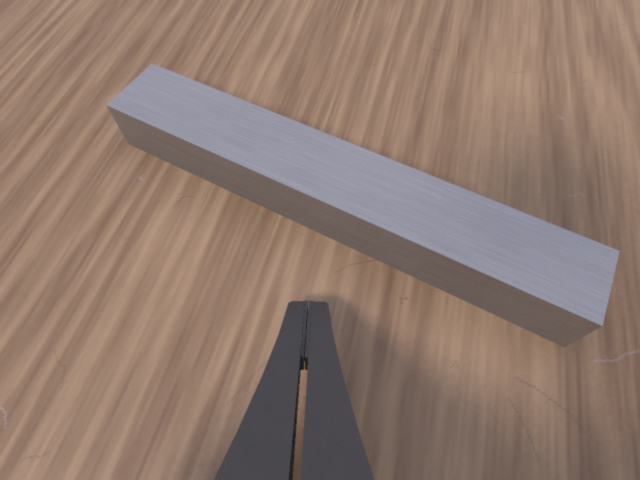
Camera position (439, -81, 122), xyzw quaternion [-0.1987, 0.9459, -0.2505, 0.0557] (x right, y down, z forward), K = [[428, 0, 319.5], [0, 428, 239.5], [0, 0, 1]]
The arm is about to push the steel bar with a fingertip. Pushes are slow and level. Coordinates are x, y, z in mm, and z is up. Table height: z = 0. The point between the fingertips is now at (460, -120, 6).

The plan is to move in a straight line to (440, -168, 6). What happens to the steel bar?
It slides, and turns counterclockwise by about 20° (seen from above).

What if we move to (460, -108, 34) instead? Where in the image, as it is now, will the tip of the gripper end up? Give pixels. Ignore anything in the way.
(280, 307)

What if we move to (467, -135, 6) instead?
(308, 255)

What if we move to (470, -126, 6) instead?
(288, 276)
